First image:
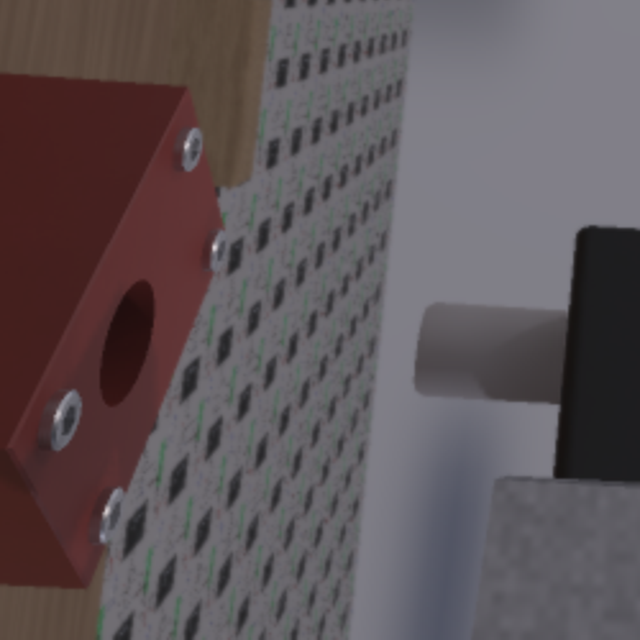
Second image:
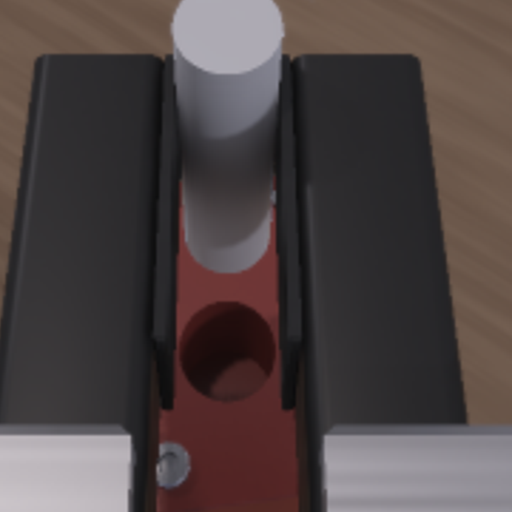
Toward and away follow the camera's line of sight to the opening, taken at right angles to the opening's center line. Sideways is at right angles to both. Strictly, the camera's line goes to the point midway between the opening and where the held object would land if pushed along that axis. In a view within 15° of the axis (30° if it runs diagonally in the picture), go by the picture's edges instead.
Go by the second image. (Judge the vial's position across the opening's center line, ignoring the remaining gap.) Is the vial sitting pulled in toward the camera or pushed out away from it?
Pushed out away from the camera, 2 mm.

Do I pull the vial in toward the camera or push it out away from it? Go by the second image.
Pull it in toward the camera, 2 mm.

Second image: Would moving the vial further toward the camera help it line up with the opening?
Yes
